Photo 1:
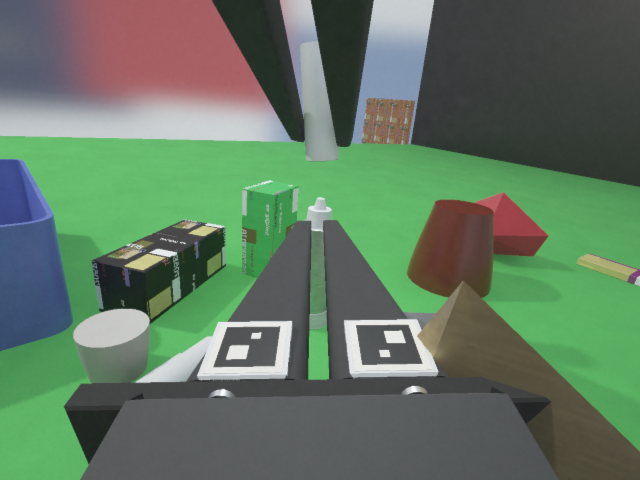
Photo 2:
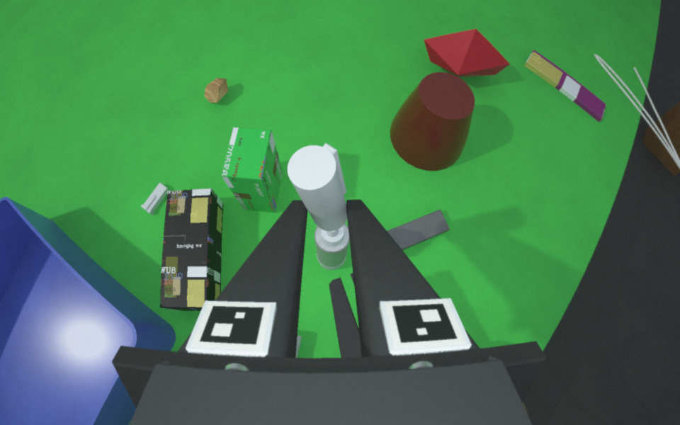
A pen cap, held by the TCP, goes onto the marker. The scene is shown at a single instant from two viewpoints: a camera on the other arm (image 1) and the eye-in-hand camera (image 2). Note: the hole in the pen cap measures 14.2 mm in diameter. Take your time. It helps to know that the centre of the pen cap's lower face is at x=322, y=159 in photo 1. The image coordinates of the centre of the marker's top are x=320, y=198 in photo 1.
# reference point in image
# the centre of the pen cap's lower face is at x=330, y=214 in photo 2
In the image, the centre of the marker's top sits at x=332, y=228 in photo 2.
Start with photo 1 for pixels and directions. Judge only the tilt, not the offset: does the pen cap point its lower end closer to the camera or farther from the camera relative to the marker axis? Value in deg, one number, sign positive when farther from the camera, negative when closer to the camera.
-3

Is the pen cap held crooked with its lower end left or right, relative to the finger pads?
right

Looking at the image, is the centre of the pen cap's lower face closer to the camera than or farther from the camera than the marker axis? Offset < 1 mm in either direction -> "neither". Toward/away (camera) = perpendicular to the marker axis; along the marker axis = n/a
farther

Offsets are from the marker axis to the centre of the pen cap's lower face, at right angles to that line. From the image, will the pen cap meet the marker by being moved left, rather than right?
No

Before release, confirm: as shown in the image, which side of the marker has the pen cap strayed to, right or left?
Left

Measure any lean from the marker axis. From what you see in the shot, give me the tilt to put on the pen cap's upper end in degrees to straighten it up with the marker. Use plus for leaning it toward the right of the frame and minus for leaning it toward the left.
7°

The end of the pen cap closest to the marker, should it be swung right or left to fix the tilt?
It should be swung left.

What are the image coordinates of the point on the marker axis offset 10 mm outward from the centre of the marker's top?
x=322, y=179

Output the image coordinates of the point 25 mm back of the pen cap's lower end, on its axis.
x=320, y=106

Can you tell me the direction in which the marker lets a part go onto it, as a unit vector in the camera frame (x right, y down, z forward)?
[-0.08, 0.93, 0.35]

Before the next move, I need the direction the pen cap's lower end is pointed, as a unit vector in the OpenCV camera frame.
[0.04, 0.95, 0.31]

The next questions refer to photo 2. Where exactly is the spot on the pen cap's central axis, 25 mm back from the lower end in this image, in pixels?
x=322, y=195

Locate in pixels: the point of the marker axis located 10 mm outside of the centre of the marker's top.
x=332, y=222

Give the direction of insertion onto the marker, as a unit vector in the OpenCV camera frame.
[-0.02, 0.30, 0.95]

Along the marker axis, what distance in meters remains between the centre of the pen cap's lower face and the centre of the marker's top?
0.0195 m

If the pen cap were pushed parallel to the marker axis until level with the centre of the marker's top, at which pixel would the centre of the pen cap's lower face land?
x=330, y=225

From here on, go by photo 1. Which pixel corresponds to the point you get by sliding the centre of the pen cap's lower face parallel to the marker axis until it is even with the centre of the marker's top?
x=319, y=197
